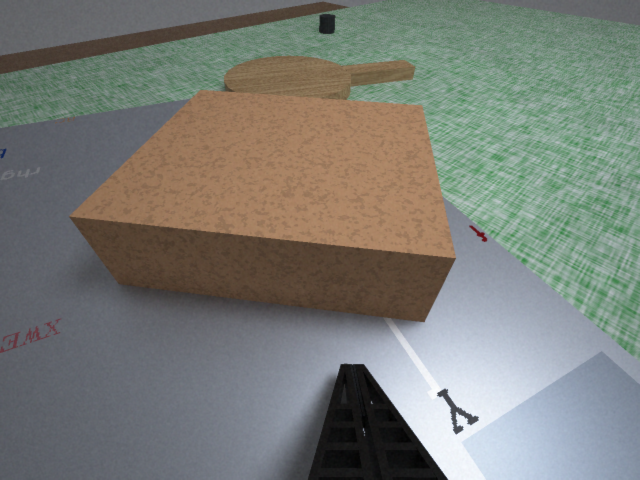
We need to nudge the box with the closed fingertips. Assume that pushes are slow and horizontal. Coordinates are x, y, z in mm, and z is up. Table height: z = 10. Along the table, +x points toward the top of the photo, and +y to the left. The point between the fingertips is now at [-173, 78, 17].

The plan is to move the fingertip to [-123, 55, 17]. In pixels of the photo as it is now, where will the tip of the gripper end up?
[390, 271]

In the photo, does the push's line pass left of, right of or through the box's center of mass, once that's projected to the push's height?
Right of it

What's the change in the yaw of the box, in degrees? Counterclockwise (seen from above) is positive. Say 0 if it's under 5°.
10

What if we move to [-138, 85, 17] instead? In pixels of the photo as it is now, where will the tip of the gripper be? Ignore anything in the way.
[331, 296]

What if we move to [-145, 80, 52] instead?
[348, 259]

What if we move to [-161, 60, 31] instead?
[397, 325]
